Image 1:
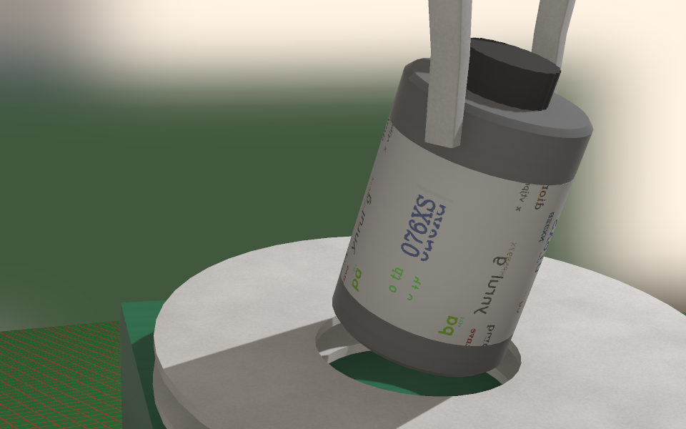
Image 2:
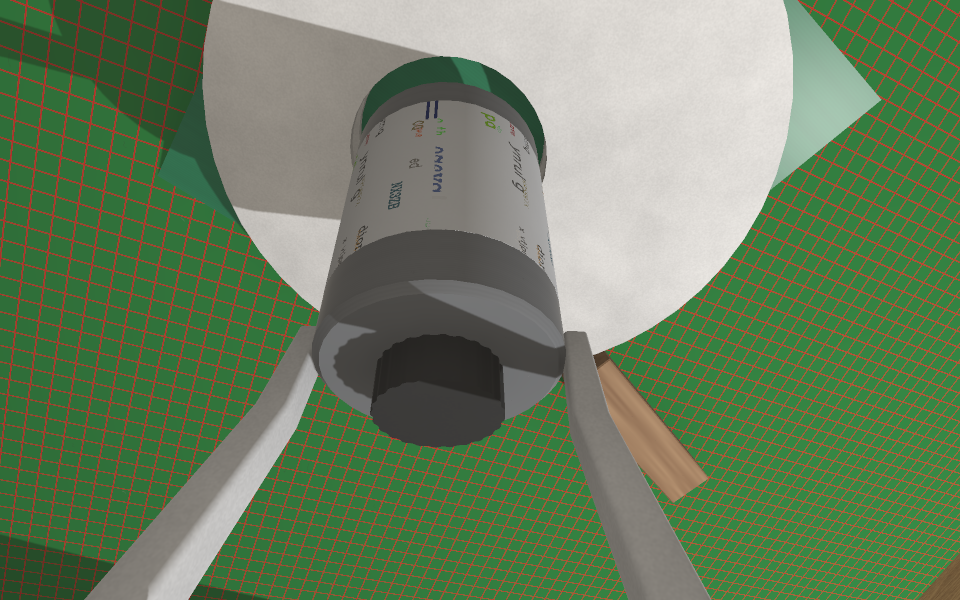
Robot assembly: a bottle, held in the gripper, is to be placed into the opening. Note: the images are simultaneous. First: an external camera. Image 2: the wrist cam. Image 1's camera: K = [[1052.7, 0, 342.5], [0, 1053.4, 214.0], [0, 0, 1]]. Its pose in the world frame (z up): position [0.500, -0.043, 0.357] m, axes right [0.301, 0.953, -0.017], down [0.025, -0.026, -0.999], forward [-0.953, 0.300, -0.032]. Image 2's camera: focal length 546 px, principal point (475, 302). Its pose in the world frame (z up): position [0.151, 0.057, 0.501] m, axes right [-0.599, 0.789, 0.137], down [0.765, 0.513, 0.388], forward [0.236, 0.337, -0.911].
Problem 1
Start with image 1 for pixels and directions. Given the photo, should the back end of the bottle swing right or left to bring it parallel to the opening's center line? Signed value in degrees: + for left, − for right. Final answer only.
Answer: 11.9

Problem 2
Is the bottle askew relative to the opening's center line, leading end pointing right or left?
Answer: Left

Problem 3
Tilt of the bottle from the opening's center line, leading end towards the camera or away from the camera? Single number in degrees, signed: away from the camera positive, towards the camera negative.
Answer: 2.8

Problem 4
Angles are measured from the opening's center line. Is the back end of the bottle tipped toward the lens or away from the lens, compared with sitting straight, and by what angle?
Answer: Toward the lens, 2.8°

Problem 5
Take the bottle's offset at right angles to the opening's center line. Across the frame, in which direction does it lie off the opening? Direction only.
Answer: left

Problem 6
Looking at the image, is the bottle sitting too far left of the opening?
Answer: Yes

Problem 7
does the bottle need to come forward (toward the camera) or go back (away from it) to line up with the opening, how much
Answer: forward, 1.3 mm

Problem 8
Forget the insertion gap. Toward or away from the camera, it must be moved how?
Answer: Toward the camera
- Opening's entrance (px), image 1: (417, 346)
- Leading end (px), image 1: (417, 328)
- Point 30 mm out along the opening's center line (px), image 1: (426, 265)
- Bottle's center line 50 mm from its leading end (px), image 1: (463, 197)
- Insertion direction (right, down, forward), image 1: [-0.07, 0.95, 0.32]
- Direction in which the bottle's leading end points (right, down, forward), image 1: [-0.27, 0.89, 0.37]
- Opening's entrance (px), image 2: (448, 161)
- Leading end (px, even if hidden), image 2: (448, 164)
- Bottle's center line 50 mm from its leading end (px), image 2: (444, 265)
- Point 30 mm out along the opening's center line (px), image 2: (439, 198)
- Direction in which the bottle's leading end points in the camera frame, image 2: [-0.01, -0.75, 0.66]
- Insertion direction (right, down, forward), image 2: [0.05, -0.60, 0.80]
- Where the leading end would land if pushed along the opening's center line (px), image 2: (449, 157)
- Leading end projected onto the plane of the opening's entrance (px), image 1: (415, 344)

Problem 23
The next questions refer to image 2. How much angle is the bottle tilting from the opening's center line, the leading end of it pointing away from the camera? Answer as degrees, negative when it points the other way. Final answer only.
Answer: -10.7

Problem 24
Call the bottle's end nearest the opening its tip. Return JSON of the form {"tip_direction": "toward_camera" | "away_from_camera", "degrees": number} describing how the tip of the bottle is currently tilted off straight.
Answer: {"tip_direction": "toward_camera", "degrees": 10.7}
